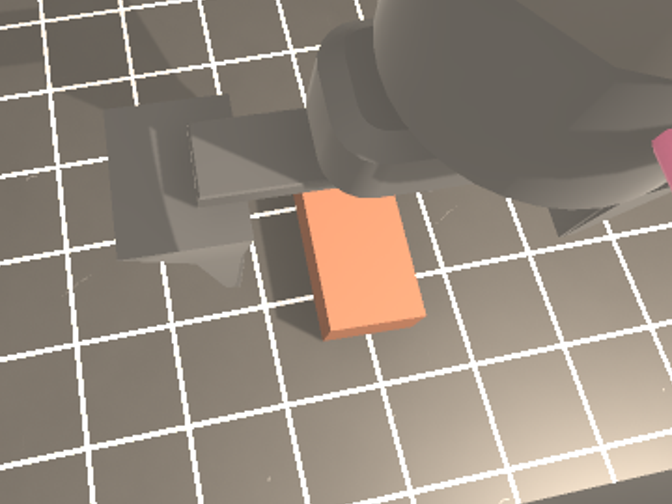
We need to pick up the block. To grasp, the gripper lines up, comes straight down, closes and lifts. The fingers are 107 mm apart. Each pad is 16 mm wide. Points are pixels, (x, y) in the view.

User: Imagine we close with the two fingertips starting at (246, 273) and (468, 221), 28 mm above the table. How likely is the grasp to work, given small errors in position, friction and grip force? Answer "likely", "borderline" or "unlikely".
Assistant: borderline
